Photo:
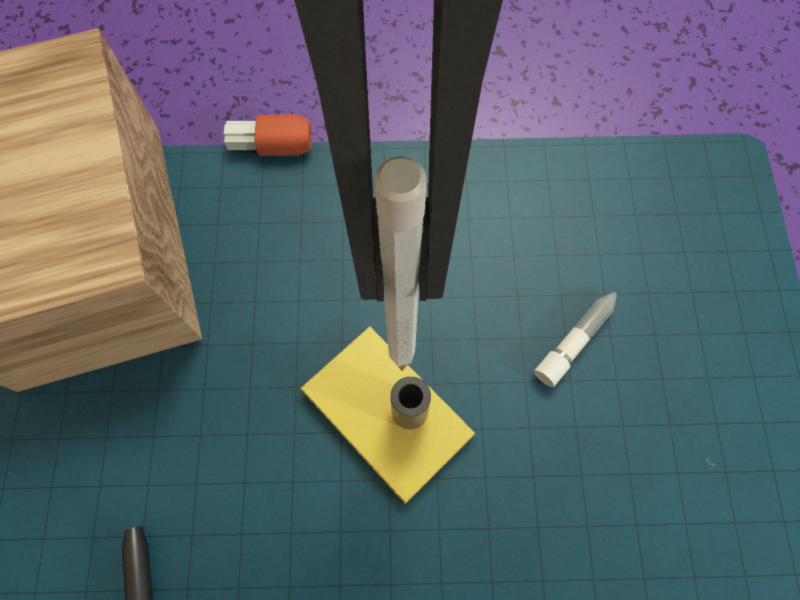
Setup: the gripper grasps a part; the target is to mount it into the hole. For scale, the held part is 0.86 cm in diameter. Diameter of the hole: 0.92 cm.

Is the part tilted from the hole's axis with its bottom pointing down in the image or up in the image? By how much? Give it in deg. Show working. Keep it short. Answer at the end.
Bottom at (402, 369)
50 mm back along its center line: (401, 325)
If it were straight, that would be at (401, 325)
The difference has a component of 0.0 px up in the image
At about 3.45 px/mm, that's 0.0 / 3.45 = 0.0 mm
Its back end leans asin(0.0 / 50) = 0° that way
=> 0°

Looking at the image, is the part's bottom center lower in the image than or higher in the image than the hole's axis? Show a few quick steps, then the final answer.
Bottom at (402, 369), hole at (410, 396)
Gap along the axis ≈ 15.4 mm
Pushed straight in, it lands at (402, 379)
Its miss has a component of 16.2 px up in the image
Scale that way ≈ 2.68 px/mm
Offset = 16.2 / 2.68 = 6.0 mm
=> higher

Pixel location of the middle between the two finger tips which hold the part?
(401, 287)

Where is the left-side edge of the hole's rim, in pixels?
(398, 396)

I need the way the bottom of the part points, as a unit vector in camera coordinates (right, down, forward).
[0.00, 0.35, 0.94]

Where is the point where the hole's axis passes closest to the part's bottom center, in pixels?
(411, 386)
